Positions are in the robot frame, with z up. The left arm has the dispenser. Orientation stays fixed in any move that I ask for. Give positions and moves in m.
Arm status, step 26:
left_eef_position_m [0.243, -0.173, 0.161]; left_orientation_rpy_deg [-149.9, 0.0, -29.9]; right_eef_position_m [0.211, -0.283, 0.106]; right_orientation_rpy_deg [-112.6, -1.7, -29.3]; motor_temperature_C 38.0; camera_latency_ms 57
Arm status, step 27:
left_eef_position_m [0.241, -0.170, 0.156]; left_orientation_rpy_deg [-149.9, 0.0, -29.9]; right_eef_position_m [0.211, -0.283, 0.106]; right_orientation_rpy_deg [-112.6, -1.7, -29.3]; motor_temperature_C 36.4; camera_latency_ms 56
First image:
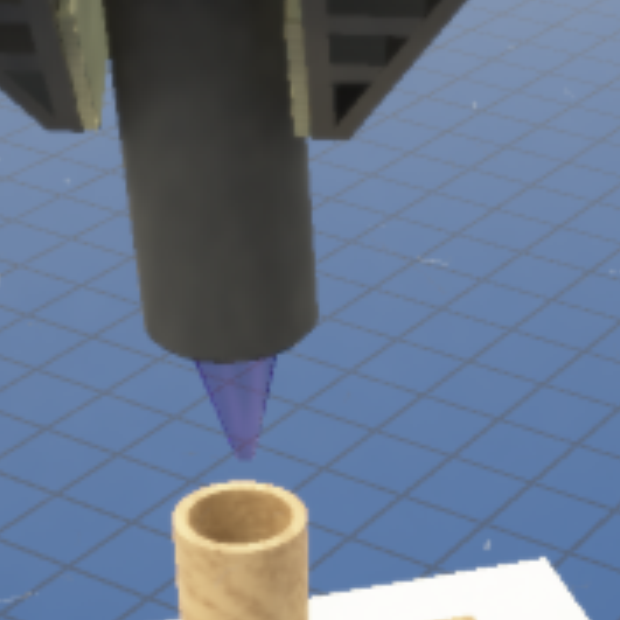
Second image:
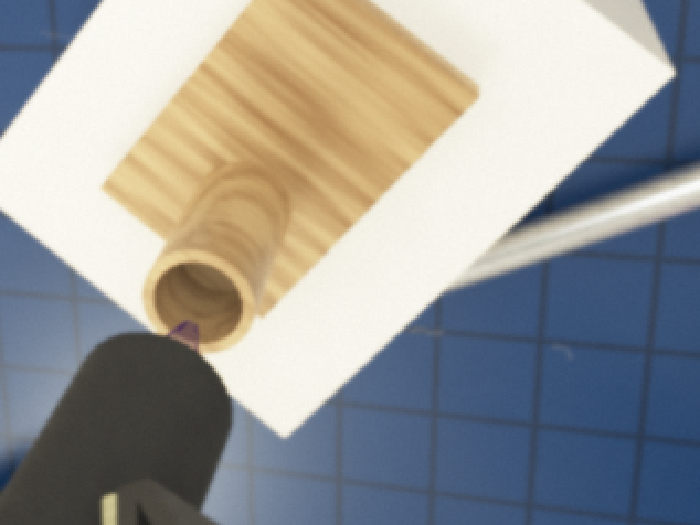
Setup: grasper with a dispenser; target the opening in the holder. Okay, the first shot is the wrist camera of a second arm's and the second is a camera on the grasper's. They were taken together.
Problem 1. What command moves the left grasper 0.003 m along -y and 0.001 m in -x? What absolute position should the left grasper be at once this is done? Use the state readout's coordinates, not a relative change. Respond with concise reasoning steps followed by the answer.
Now at [0.241, -0.170, 0.156]
Move by [-0.001, -0.003, 0.000]
x: 0.241 - 0.001 = 0.240
y: -0.170 - 0.003 = -0.173
z: 0.156 + 0.000 = 0.156
Answer: [0.240, -0.173, 0.156]
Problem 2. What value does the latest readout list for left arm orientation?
[-149.9, 0.0, -29.9]
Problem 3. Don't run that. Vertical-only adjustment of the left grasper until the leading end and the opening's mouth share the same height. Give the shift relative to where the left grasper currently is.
[0.000, 0.000, -0.008]
